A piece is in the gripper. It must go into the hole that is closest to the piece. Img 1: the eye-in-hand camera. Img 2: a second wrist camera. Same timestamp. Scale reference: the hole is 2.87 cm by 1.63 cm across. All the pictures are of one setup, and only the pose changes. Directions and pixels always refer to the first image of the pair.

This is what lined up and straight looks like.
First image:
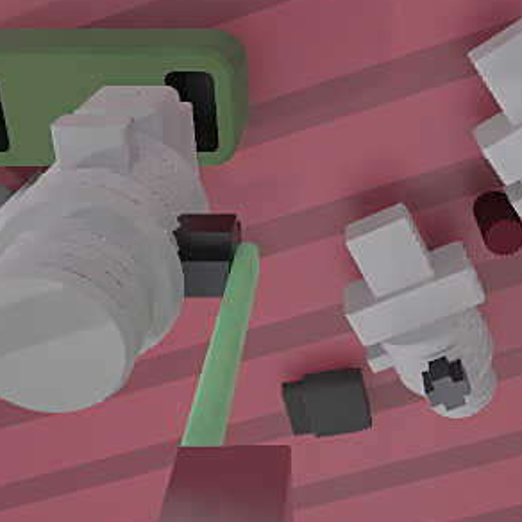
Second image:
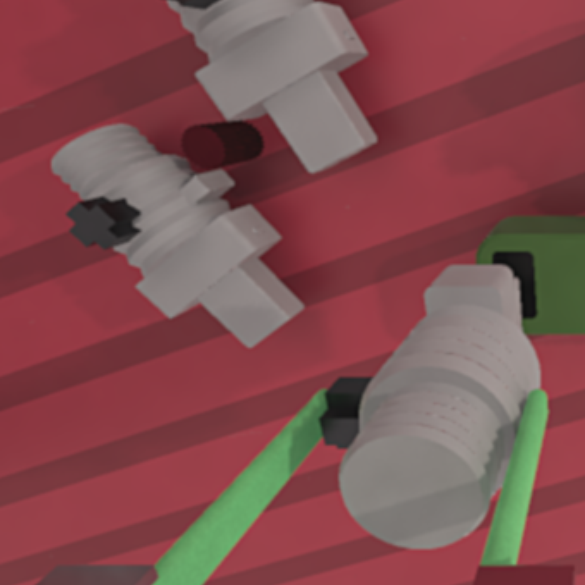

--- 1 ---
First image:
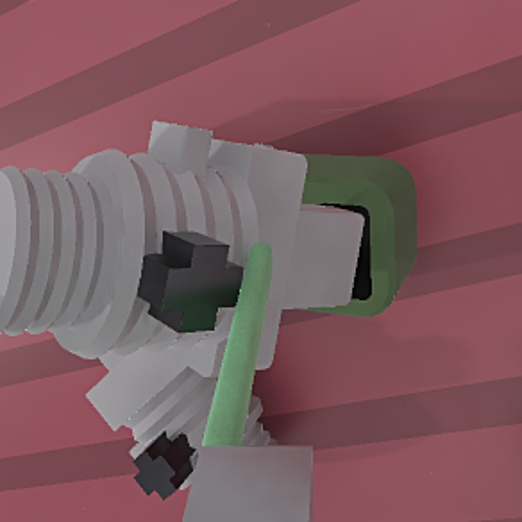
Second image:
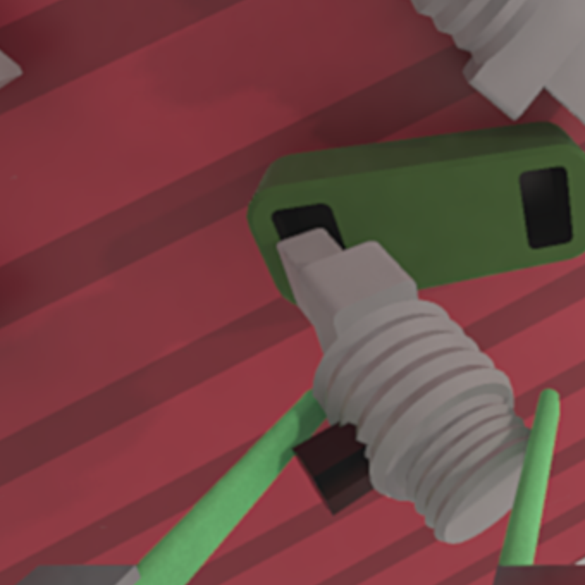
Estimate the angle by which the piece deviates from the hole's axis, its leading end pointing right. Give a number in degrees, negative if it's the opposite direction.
26
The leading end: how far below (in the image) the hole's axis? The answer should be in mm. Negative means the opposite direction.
-1.8
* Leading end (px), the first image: (342,254)
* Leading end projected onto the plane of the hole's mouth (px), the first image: (349,246)

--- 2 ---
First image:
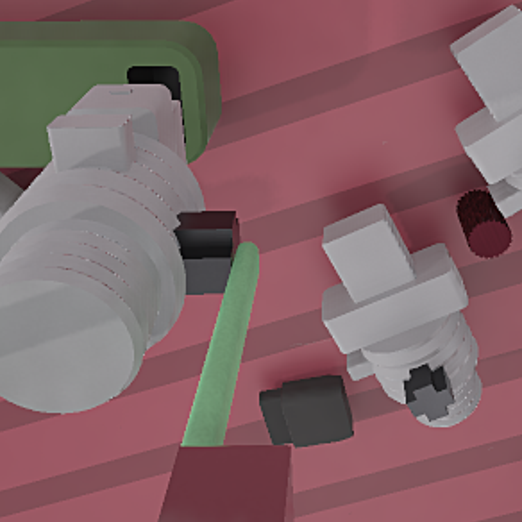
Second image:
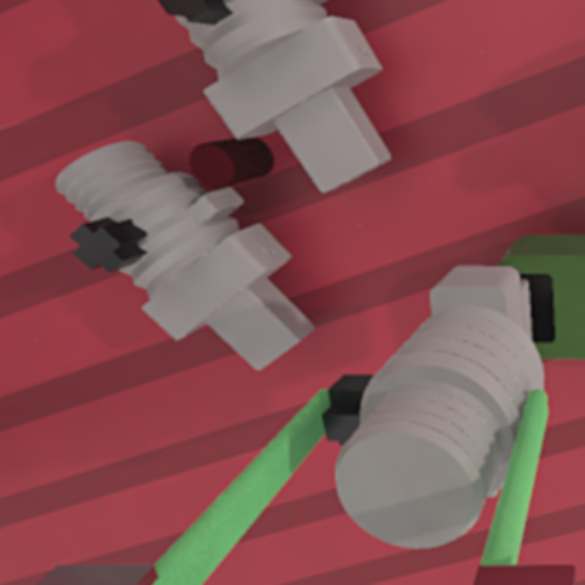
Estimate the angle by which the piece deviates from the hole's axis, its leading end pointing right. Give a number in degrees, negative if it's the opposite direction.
-2
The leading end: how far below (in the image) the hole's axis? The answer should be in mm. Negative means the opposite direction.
4.5
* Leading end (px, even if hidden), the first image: (163,138)
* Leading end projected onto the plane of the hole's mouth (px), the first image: (173,122)

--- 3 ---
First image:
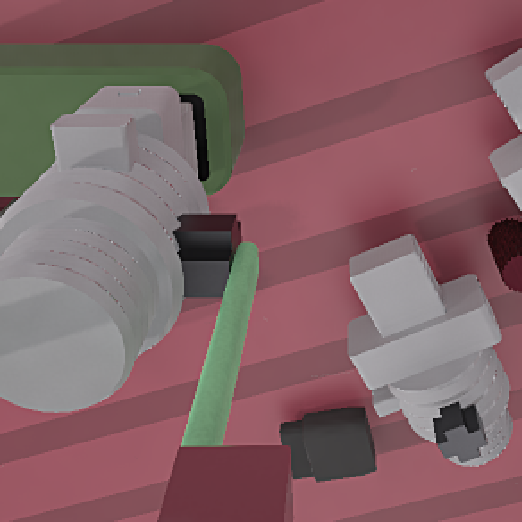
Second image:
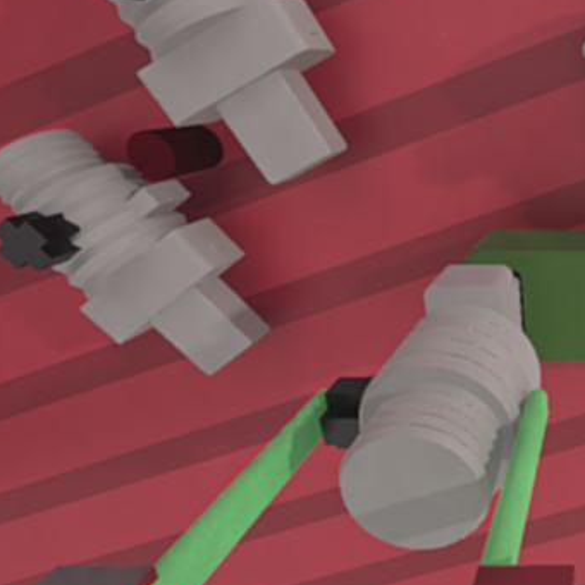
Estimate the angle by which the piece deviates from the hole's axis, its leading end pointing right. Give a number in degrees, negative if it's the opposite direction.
0
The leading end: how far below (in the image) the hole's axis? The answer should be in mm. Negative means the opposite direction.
0.1
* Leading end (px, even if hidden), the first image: (175,140)
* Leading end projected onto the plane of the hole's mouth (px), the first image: (176,139)
